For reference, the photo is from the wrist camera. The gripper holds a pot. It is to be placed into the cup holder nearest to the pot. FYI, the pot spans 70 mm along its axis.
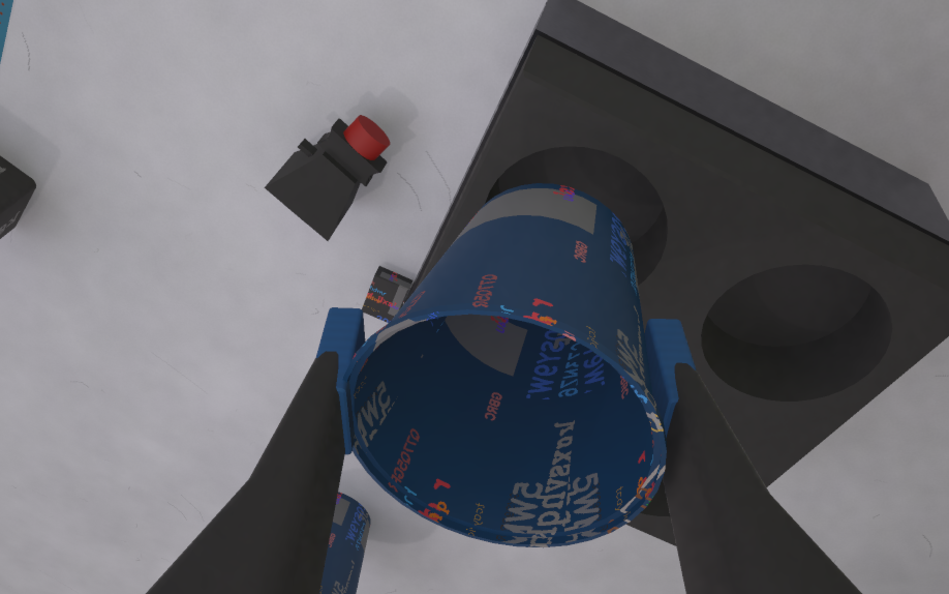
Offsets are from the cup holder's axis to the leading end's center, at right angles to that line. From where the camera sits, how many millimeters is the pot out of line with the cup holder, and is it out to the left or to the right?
5.5 mm, to the left

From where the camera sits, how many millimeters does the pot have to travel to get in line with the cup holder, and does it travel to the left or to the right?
5.5 mm, to the right

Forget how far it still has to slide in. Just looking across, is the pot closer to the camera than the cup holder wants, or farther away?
closer

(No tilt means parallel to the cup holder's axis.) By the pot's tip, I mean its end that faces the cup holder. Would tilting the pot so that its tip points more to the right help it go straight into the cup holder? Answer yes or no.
no
